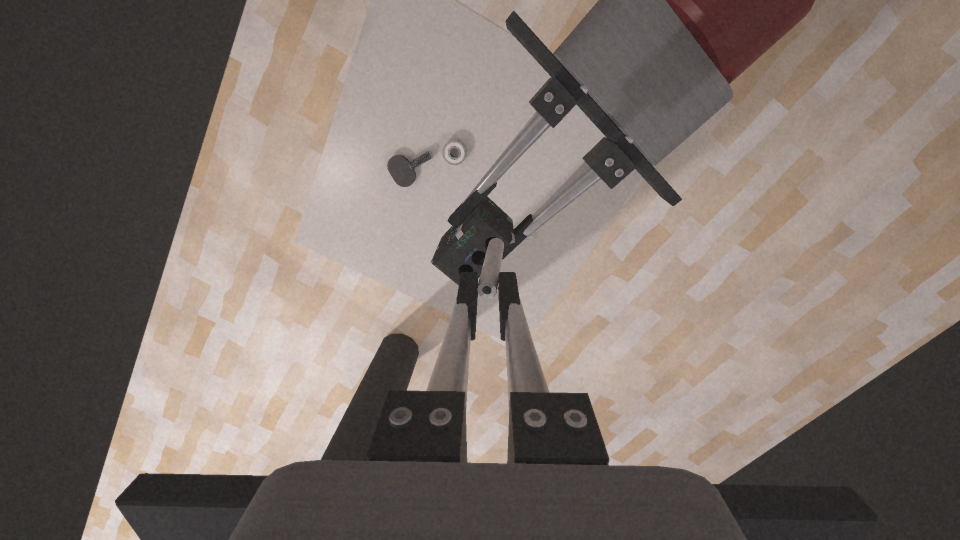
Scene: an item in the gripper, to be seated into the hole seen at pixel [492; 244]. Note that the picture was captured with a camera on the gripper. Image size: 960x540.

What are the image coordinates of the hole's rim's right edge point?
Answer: (500, 244)

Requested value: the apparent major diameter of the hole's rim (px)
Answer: 15 px

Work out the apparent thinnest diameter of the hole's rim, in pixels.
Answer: 14 px

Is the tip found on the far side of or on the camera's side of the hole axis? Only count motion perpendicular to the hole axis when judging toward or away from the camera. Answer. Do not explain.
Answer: camera's side

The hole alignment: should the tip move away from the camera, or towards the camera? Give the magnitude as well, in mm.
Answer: away, 5 mm

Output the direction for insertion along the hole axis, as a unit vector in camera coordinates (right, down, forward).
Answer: [0.05, -0.41, 0.91]

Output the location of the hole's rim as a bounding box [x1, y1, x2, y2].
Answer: [485, 237, 500, 251]

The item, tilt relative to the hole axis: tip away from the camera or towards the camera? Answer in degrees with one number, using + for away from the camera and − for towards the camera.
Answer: -3

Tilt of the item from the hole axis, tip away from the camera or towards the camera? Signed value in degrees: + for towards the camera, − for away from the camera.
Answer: 3

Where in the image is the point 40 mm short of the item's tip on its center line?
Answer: (488, 281)

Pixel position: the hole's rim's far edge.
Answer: (492, 251)

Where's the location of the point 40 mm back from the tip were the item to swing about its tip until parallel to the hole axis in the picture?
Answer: (495, 277)

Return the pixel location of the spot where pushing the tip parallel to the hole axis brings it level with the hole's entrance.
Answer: (496, 236)

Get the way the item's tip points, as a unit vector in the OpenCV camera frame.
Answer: [0.12, -0.46, 0.88]

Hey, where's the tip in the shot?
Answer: (496, 245)
